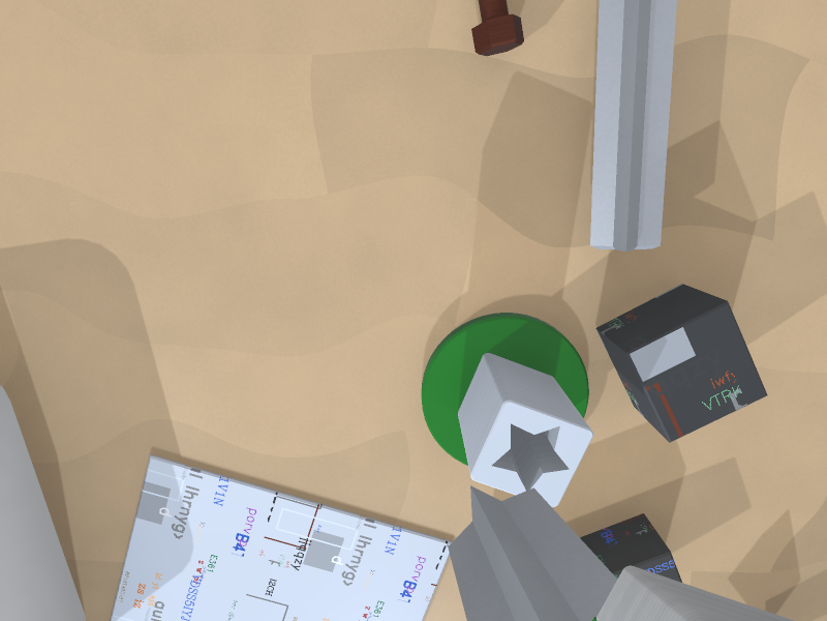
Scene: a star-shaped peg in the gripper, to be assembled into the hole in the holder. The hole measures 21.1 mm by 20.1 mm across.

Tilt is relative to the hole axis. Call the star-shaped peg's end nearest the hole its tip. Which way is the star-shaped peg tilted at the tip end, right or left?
Left
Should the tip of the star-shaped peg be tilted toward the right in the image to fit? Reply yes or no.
yes
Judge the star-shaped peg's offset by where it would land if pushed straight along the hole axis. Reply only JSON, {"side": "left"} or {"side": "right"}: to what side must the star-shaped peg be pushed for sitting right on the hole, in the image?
{"side": "right"}
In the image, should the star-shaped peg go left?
No
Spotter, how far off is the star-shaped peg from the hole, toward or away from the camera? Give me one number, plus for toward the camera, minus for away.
+10.8 mm
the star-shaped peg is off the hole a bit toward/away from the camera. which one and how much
toward, 10.8 mm
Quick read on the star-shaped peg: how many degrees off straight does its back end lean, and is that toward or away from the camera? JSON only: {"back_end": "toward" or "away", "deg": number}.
{"back_end": "toward", "deg": 14}
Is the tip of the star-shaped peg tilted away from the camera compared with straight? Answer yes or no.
yes
